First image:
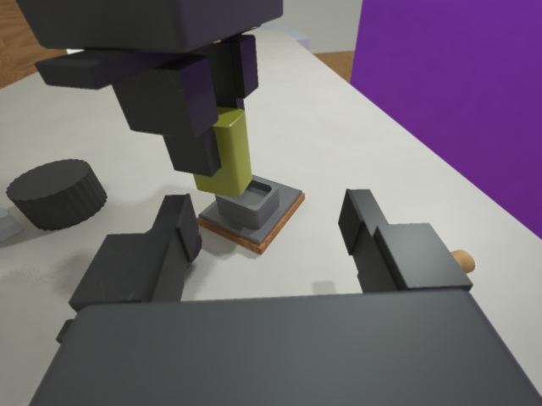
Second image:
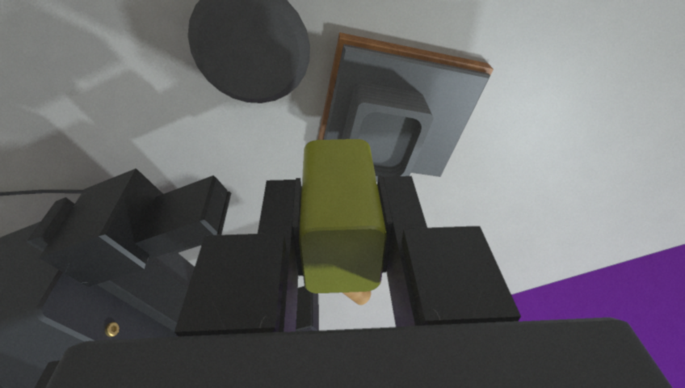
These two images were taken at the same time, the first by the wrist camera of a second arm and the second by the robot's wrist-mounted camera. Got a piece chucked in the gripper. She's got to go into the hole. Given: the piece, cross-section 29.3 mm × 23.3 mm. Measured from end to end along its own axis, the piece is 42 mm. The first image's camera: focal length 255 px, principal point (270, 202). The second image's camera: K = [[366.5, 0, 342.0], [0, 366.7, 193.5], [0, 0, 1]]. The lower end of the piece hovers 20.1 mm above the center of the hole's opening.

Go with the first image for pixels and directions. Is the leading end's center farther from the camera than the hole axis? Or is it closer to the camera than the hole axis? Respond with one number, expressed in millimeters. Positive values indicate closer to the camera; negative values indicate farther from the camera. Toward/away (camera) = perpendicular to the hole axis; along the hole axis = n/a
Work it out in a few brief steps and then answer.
The first image: leading end at (225, 183), hole at (247, 190)
The second image: leading end at (337, 172), hole at (384, 147)
Let g be the gap along the axis, d the offset away from the first image's camera, and s the offset to the right in the first image
s ≈ -13.4 mm
In the first image it looks 5.9 mm out along the axis: 0.79 g + 0.61 d + 0.03 s = 5.9
In the second image it looks -18.9 mm across the axis (right is positive): 0.97 d + 0.26 s = -18.9
Solving: g = 20.2 mm, d = -15.9 mm
Answer: 15.9

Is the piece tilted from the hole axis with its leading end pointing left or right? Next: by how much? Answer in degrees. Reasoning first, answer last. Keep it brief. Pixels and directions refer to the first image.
Leading end at (225, 183)
30 mm back along its center line: (216, 137)
If it were straight, that would be at (216, 137)
The difference has a component of 0.0 px right
At about 1.91 px/mm, that's 0.0 / 1.91 = 0.0 mm
Its back end leans asin(0.0 / 30) = 0° that way
Answer: 0°

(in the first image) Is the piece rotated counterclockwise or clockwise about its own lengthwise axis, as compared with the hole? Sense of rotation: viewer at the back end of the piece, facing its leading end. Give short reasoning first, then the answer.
Across its leading end, its midline runs from (204, 179) to (246, 187)
Matched to the hole, that would run from (207, 176) to (243, 189)
So it's rolled about 12° counterclockwise
Answer: counterclockwise

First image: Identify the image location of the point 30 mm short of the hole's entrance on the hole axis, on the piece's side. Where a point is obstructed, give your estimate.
(242, 152)

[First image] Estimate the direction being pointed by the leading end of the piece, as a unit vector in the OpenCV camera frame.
[0.04, 0.76, 0.65]

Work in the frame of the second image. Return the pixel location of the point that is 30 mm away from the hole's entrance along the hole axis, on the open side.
(396, 195)

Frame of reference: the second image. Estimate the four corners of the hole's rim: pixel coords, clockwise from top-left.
(365, 109), (425, 120), (401, 179), (347, 172)

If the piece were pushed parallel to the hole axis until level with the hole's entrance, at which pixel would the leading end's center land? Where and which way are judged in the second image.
(335, 142)

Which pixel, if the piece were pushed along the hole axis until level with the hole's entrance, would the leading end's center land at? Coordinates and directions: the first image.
(229, 207)

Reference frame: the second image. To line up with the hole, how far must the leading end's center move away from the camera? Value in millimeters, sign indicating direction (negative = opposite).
6.6

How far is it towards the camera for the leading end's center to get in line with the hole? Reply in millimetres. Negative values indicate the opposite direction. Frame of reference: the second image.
-6.6
